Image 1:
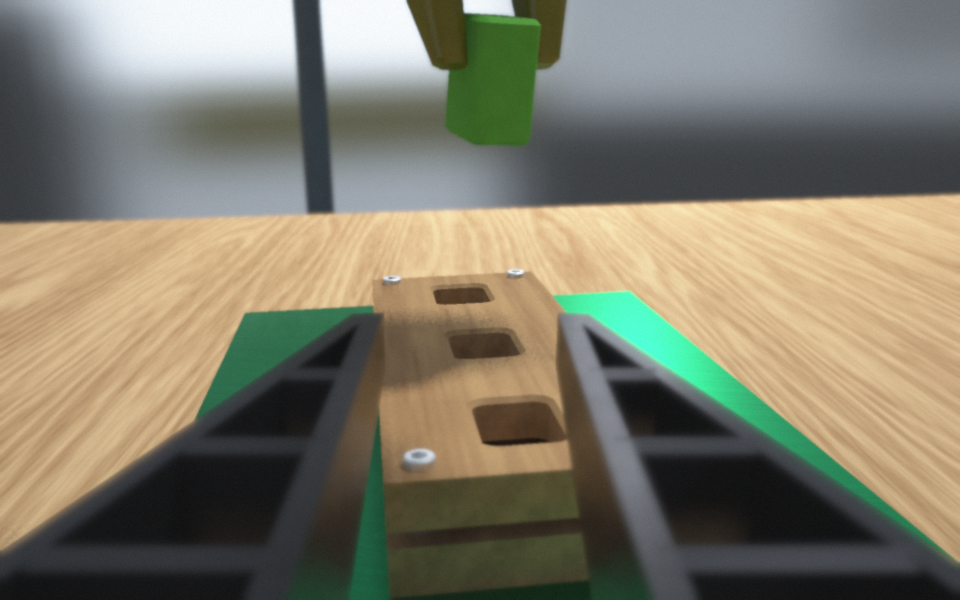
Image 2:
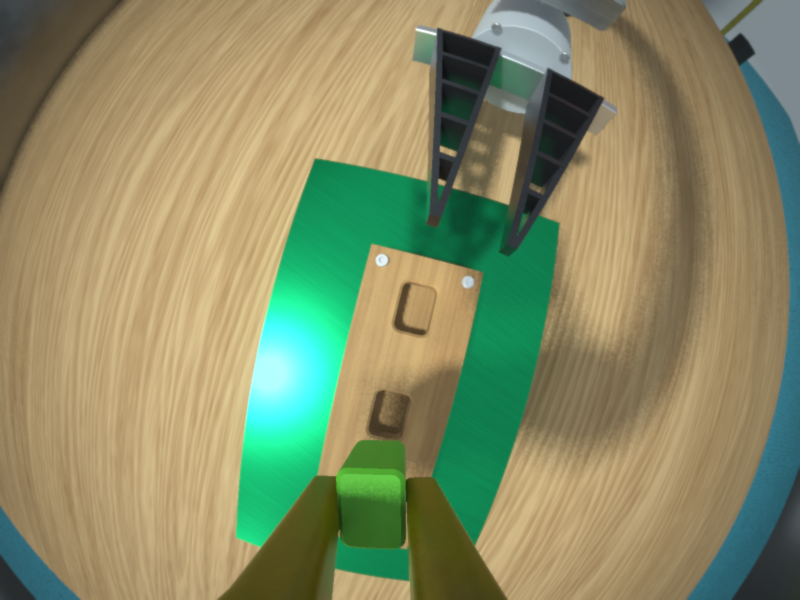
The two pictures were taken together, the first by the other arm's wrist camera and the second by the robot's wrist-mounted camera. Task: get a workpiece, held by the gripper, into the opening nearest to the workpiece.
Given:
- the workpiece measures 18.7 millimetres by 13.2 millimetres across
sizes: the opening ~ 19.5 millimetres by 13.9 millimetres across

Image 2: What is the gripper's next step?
Swing the workpiece's back end 3.5° to the right and 6.8° away from the viewer, pivoting on its leading end. Turn it 14.0° clockwise, as seen from its back end. Shift the workpiece 2.8 mm to the right and 3.0 mm toward the viewer. Then slide it straight in.
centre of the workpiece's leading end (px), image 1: (486, 137)
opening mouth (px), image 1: (483, 342)
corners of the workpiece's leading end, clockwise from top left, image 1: (447, 130), (495, 131), (527, 145), (475, 145)
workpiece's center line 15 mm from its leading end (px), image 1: (491, 63)
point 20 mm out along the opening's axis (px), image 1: (481, 251)
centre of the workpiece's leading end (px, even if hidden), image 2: (380, 472)
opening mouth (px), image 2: (389, 416)
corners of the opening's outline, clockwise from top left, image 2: (377, 388), (412, 396), (400, 442), (366, 434)
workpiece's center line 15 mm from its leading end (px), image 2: (375, 494)
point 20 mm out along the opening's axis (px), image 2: (390, 433)
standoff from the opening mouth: 43.2 mm
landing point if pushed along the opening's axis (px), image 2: (382, 423)
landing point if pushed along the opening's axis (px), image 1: (490, 336)

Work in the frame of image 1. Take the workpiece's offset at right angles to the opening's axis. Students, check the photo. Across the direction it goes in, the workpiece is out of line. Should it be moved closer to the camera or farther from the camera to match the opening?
Closer

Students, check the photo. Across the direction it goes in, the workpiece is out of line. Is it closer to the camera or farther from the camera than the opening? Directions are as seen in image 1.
Farther
